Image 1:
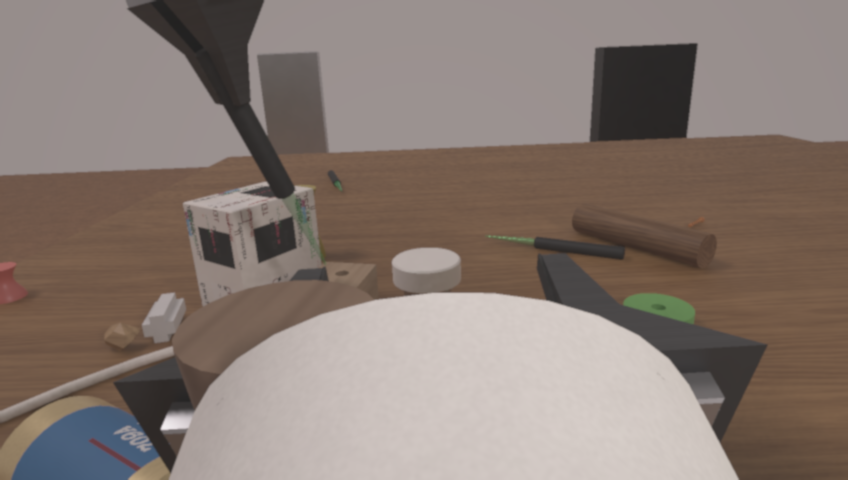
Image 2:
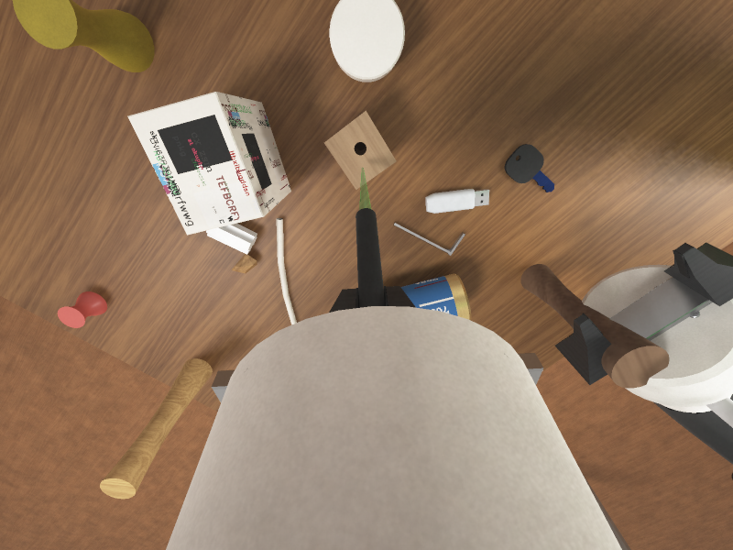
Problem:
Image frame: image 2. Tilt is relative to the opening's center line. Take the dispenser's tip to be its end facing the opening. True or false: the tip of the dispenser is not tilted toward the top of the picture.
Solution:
False
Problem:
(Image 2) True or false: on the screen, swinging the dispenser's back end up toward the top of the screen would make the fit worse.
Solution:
False
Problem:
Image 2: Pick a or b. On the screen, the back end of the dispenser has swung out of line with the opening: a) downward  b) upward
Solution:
a
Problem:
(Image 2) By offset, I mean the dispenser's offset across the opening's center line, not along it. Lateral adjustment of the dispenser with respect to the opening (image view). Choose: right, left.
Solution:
Left
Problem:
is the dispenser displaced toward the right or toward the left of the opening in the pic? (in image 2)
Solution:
toward the right
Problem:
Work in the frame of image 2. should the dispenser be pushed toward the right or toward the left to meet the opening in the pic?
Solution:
toward the left
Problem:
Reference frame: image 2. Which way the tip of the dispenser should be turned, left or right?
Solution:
It should be turned to the right.
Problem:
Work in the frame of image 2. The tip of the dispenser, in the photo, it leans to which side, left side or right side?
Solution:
left
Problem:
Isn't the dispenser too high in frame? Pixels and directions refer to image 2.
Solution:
No
